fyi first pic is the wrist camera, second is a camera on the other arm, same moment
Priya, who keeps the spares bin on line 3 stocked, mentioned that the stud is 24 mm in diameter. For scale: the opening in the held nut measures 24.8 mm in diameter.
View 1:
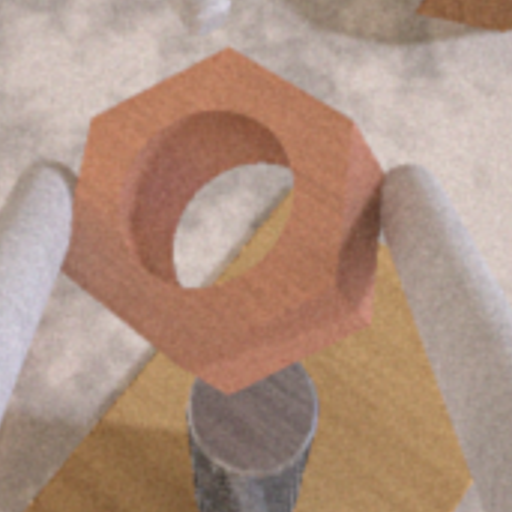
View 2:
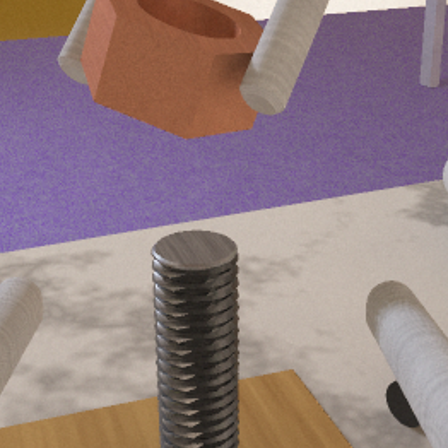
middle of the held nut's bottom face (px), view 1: [251, 242]
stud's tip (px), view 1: [252, 406]
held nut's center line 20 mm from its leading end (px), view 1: [205, 196]
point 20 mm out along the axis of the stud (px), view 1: [255, 373]
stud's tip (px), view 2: [194, 246]
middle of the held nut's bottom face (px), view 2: [165, 95]
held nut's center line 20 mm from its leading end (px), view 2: [189, 16]
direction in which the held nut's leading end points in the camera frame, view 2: [-0.31, 0.83, 0.47]
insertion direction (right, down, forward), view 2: [0.01, 0.93, 0.38]
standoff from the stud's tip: 44.7 mm
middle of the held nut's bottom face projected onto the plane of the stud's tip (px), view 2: [171, 264]
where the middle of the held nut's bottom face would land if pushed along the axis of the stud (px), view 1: [246, 338]
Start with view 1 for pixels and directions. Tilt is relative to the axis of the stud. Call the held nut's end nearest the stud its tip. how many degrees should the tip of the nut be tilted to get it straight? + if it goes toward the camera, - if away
+6°
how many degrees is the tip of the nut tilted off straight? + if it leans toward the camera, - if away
-6°
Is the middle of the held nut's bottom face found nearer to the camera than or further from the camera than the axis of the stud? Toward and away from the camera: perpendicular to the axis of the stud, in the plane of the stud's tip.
further
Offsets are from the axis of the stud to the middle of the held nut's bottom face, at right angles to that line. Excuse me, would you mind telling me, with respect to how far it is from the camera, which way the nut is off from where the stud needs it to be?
Too far from the camera
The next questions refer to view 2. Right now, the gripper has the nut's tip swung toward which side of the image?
Left
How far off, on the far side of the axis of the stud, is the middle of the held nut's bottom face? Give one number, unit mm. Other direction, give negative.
-10.5
